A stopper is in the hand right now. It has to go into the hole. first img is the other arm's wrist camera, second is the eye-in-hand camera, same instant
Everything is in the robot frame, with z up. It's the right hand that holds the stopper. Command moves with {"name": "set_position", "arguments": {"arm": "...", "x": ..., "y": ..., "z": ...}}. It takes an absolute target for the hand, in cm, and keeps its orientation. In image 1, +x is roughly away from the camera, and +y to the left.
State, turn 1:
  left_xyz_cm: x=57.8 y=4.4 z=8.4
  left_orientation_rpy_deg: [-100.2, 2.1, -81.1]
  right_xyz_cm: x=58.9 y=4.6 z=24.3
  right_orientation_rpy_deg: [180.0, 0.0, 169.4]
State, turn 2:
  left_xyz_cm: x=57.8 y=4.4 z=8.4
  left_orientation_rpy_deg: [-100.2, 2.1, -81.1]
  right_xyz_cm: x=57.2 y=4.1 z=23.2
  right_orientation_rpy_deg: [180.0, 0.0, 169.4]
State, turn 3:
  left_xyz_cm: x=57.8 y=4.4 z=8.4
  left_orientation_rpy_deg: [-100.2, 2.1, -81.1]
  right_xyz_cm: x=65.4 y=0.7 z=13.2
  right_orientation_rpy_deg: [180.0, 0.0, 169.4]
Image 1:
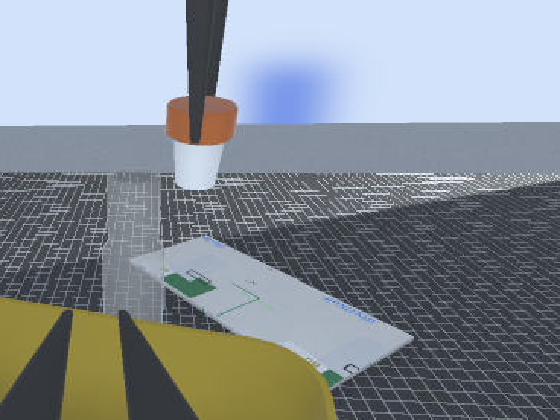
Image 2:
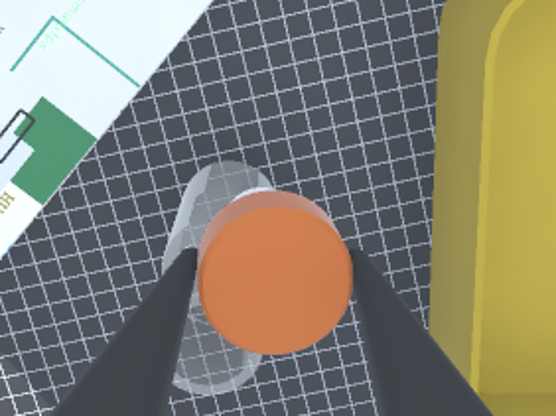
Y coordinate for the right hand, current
0.7 cm

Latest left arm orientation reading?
[-100.2, 2.1, -81.1]

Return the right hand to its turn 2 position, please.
{"name": "set_position", "arguments": {"arm": "right", "x": 57.2, "y": 4.1, "z": 23.2}}
